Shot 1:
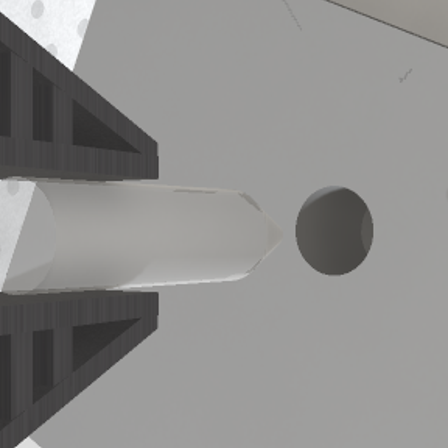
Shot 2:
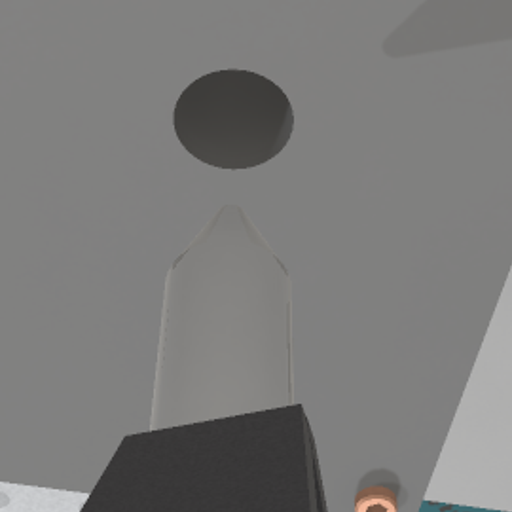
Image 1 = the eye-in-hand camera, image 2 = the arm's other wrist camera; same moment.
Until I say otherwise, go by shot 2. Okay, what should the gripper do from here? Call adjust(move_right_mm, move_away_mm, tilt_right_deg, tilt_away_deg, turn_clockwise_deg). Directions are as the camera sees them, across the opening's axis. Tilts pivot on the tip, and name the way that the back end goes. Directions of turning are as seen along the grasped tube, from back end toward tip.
adjust(-0.2, -0.5, 0, 0, 0)
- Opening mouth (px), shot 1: x=333, y=230
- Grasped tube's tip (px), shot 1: x=274, y=234
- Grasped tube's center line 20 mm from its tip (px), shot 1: x=167, y=235
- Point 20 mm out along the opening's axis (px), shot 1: x=245, y=230
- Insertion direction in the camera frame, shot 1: [0.60, 0.00, 0.80]
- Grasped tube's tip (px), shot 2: x=231, y=216
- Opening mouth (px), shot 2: x=233, y=120
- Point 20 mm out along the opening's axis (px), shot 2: x=227, y=256
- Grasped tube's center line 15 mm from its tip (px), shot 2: x=226, y=340
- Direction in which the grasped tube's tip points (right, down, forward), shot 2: [0.00, -0.48, 0.88]
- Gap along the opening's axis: 14 mm
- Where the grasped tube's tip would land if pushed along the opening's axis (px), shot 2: x=235, y=124
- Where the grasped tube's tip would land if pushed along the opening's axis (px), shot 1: x=333, y=234
